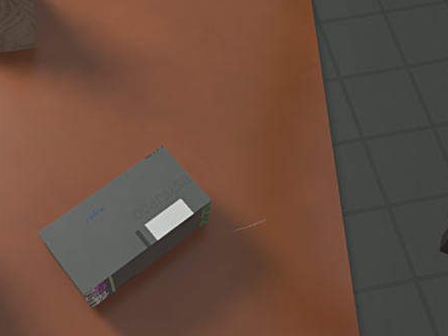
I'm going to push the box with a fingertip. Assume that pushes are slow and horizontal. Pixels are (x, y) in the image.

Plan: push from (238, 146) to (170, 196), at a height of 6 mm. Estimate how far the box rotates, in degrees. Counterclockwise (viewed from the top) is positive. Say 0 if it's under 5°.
0
